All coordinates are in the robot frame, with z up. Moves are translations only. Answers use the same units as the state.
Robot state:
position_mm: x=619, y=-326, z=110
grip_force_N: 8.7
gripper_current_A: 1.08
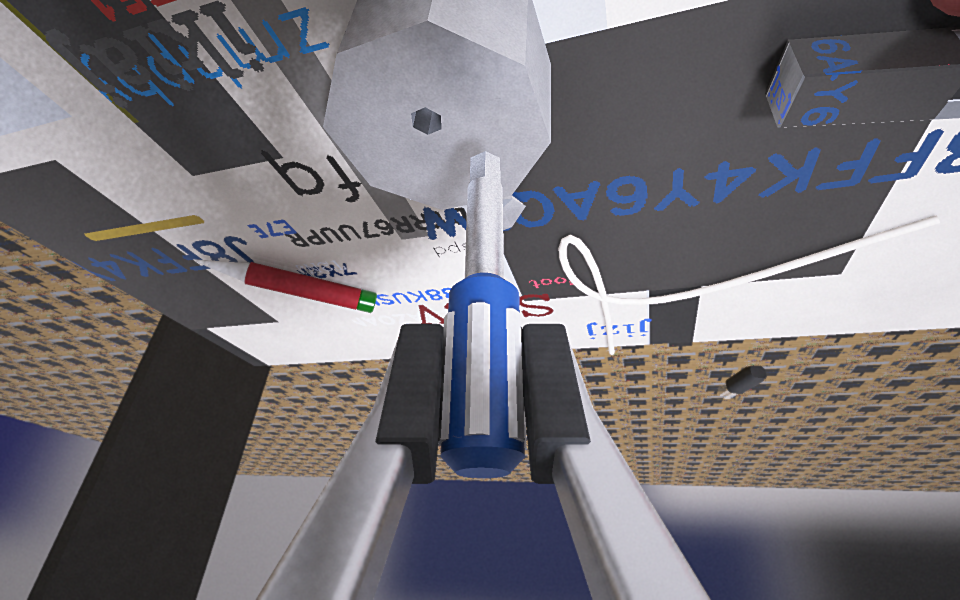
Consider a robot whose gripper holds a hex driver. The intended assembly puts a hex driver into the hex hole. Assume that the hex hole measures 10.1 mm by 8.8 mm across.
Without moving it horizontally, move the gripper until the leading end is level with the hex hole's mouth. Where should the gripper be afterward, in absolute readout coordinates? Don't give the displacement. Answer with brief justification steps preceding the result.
Now at x=619, y=-326, z=110
Move by x=0, y=0, z=-16
x: 619 + 0 = 619
y: -326 + 0 = -326
z: 110 - 16 = 94
Final answer: x=619, y=-326, z=94

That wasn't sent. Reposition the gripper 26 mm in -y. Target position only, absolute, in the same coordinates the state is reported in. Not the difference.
x=619, y=-352, z=110
